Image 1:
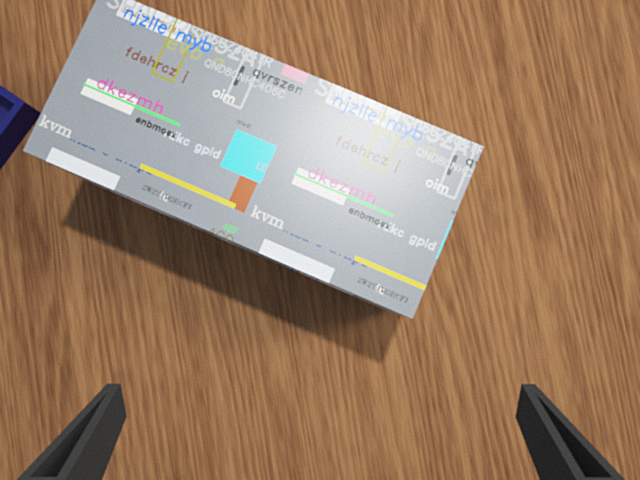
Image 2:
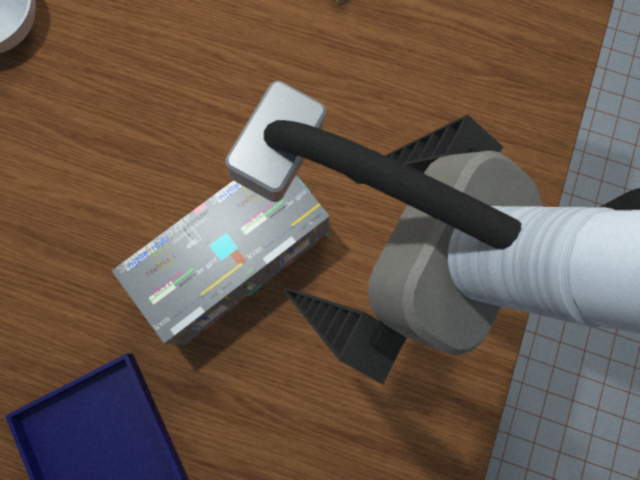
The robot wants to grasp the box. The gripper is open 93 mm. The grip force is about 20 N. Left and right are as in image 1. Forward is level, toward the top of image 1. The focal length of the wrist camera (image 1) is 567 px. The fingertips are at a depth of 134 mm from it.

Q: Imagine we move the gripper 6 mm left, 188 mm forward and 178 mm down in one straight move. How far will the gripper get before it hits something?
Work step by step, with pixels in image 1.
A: Path of the gripper's tip: (320, 400) to (310, 9)
Height above the table: 197 mm to 19 mm
After 165 mm, a finger hits the box at (206, 94).
Answer: About 165 mm

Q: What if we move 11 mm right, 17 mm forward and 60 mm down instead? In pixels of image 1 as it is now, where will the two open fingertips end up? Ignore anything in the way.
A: (218, 316) and (488, 316)

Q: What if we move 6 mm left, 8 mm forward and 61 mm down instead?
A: (167, 341) and (437, 341)

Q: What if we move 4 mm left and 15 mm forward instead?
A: (107, 335) and (498, 335)
